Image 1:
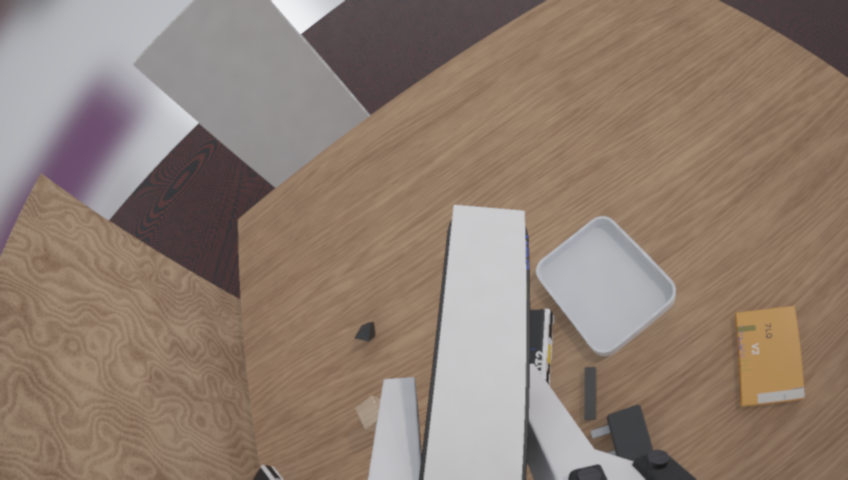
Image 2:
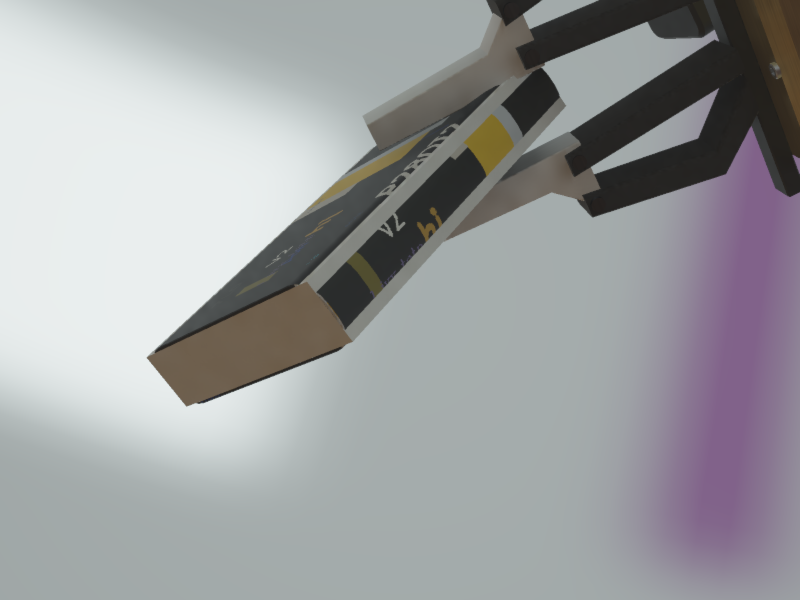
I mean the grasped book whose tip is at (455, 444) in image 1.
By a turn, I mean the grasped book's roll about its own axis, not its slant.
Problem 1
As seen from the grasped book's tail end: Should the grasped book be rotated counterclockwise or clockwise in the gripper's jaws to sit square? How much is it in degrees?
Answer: counterclockwise, 11.7°
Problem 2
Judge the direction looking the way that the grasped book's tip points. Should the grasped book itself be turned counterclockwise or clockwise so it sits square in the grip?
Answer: counterclockwise
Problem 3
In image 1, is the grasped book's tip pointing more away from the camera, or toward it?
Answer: away
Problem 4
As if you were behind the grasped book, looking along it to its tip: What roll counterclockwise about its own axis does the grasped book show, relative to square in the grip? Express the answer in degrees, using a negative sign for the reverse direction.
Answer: -11.7
